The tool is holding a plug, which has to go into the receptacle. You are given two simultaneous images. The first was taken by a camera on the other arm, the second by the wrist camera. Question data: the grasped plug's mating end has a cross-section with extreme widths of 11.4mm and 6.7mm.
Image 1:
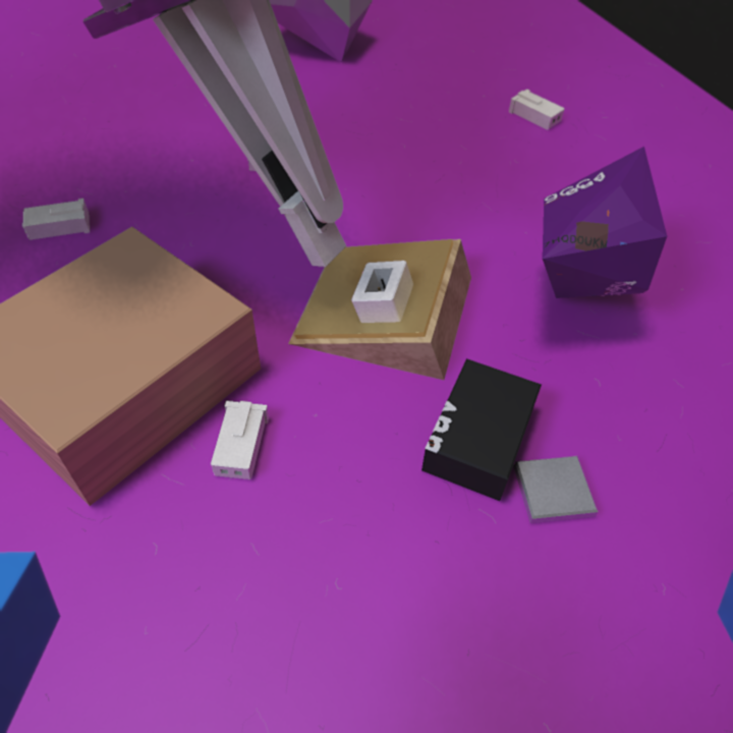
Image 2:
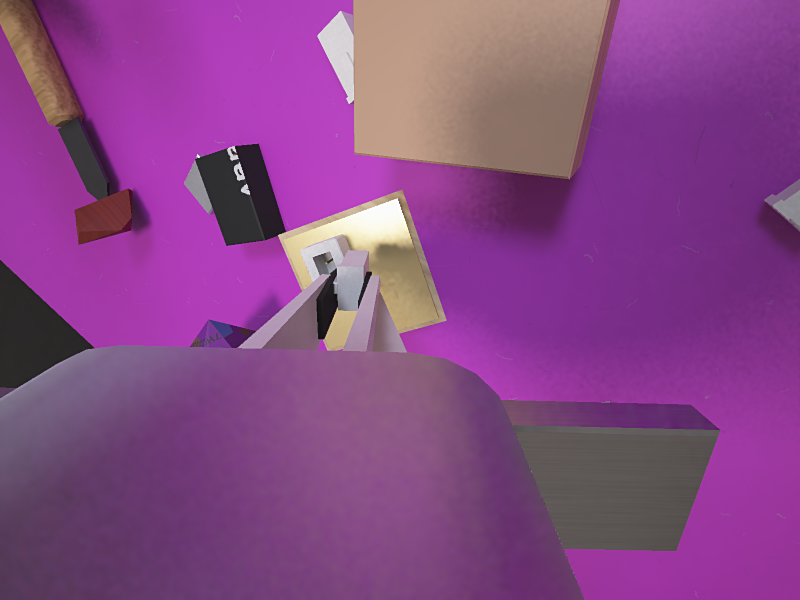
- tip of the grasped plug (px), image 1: x=329, y=256
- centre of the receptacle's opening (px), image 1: x=378, y=280
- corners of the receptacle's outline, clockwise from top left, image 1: x=373, y=268, x=393, y=267, x=384, y=291, x=364, y=292
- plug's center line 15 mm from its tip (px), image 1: x=309, y=218
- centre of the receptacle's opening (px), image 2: x=327, y=269
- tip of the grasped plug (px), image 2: x=358, y=267
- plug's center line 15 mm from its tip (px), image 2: x=353, y=280
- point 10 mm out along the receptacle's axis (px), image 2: x=317, y=276
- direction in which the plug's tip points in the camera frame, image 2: [0.00, -0.34, 0.94]
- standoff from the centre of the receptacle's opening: 10 mm
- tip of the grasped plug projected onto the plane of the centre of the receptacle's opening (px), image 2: x=366, y=260
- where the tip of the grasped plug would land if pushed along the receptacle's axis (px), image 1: x=339, y=279
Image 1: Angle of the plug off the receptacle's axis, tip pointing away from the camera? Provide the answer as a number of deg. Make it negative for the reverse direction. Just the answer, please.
-8
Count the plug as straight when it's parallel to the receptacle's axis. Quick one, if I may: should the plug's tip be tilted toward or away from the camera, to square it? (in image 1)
Away
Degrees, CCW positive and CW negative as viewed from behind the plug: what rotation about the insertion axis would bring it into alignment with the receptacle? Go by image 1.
21°
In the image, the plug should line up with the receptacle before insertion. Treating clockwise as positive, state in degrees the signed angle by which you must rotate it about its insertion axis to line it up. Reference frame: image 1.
-21°
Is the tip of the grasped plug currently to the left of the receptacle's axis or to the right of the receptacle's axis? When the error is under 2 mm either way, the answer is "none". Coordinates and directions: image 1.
left
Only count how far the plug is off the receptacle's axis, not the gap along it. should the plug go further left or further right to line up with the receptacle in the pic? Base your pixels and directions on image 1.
further right
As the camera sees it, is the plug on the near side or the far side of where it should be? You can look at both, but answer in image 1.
the far side
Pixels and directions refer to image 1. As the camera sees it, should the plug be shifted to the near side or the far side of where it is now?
the near side
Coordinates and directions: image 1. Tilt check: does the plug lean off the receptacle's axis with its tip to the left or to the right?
right
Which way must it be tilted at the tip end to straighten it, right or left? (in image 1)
left
